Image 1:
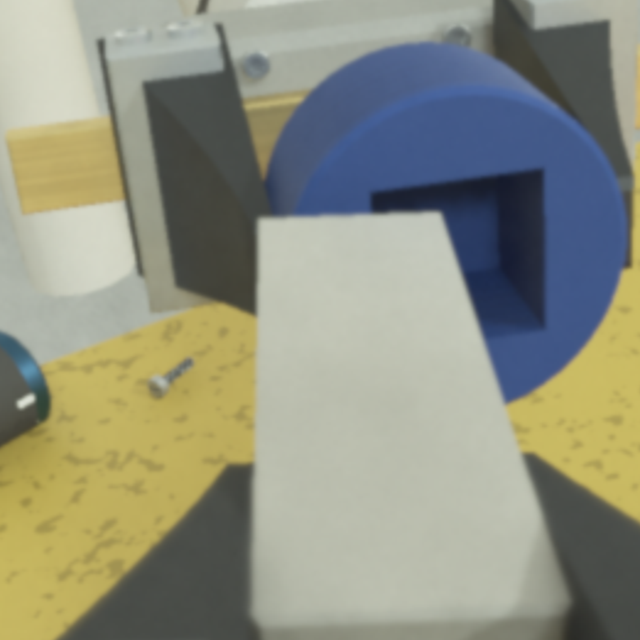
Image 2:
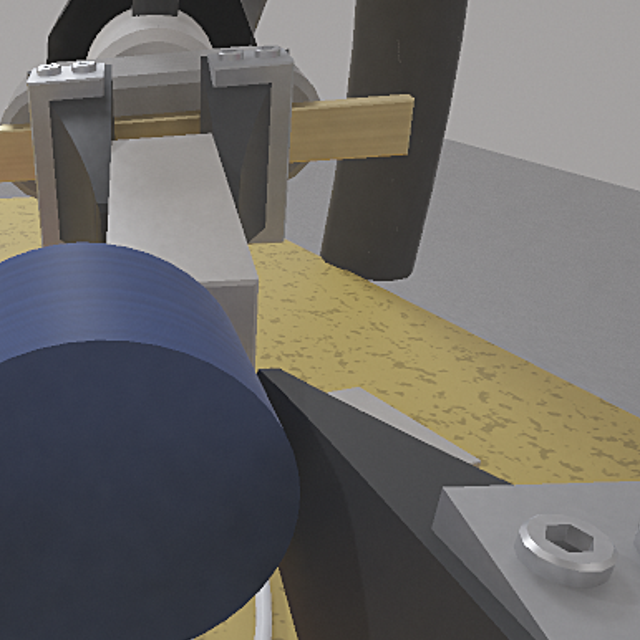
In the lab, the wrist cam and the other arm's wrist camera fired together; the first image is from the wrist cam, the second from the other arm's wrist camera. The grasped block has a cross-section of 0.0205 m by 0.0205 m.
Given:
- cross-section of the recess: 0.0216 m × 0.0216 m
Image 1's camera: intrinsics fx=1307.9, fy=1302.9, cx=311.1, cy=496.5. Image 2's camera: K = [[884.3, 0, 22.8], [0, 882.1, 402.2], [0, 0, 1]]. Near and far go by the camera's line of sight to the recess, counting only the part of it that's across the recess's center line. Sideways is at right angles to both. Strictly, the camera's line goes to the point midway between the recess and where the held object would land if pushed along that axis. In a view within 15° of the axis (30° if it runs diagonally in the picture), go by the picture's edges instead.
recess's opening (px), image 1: (461, 263)
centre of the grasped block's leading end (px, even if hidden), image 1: (350, 297)
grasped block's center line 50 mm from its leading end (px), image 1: (381, 524)
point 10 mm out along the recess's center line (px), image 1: (480, 293)
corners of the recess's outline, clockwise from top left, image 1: (369, 192), (544, 167), (545, 330), (382, 354)
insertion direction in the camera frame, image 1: [-0.14, -0.50, 0.85]
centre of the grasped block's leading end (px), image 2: (181, 351)
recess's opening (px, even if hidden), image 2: (76, 394)
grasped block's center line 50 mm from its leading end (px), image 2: (167, 228)
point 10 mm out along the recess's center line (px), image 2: (71, 358)
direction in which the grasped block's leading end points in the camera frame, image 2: [-0.10, 0.52, -0.85]
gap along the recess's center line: 9 mm
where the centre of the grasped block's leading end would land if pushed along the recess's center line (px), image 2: (192, 382)
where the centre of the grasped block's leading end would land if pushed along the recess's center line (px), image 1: (338, 271)

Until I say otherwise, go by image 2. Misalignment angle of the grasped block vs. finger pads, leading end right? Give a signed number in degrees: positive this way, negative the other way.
0

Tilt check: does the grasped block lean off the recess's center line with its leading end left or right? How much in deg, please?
left, 6°

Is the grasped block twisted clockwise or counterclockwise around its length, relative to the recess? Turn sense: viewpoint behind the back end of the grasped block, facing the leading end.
clockwise

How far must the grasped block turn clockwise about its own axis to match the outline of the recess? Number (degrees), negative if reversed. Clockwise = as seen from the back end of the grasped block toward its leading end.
-4

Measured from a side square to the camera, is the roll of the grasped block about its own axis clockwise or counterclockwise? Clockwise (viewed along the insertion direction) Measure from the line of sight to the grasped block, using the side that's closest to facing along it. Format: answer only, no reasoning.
counterclockwise
